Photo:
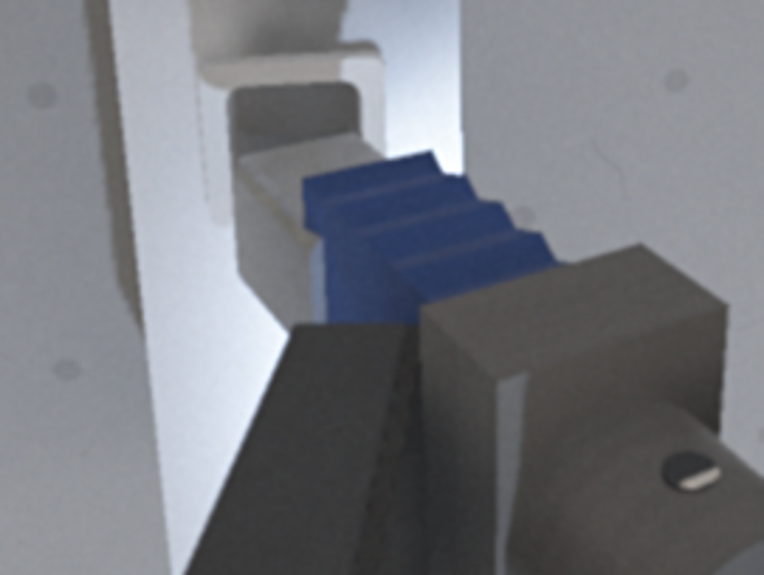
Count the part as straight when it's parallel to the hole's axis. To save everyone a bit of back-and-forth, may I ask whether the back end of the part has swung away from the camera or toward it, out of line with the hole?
Toward

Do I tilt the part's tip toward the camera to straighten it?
Yes.

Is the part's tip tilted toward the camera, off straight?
No.

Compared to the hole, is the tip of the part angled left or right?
Left.

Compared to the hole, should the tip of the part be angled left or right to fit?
Right.

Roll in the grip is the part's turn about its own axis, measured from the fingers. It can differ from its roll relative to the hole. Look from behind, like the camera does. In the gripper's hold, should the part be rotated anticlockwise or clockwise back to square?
It should be rotated anticlockwise by 2.4 degrees.

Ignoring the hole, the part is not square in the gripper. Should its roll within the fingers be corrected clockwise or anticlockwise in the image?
Anticlockwise

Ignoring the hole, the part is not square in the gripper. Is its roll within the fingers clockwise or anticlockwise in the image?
Clockwise
